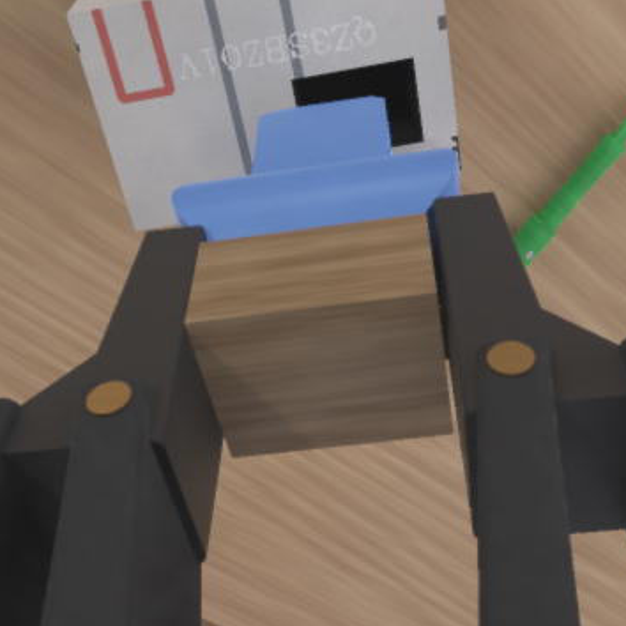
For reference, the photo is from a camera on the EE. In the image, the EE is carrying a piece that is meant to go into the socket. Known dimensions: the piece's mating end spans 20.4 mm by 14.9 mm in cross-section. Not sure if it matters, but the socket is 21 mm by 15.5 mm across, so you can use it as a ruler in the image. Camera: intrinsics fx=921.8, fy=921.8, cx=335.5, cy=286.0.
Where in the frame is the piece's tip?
[329, 134]
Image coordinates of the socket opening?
[359, 111]
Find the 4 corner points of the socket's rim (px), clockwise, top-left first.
[290, 79], [413, 57], [424, 141], [307, 162]
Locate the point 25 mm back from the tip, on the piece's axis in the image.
[328, 218]
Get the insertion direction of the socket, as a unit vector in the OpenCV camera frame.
[-0.06, -0.52, 0.85]
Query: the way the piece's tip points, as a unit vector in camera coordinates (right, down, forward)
[0.00, -0.63, 0.78]
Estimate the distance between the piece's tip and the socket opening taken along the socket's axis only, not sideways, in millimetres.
4.6 mm
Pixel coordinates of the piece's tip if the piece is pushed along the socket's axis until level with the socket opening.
[327, 124]
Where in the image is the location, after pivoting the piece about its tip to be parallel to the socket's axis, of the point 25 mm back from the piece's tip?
[338, 198]
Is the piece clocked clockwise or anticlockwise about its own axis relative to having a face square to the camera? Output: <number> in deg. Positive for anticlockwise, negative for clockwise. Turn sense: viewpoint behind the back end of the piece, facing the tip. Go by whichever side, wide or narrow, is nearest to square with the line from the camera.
+10
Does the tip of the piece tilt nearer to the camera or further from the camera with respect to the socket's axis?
nearer
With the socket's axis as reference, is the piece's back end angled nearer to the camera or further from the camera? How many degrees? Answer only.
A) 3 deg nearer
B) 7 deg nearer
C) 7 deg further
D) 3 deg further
C
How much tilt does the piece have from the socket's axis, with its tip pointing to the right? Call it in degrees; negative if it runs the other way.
+5
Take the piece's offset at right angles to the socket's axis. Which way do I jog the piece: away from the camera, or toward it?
toward
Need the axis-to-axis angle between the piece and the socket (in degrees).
8 deg
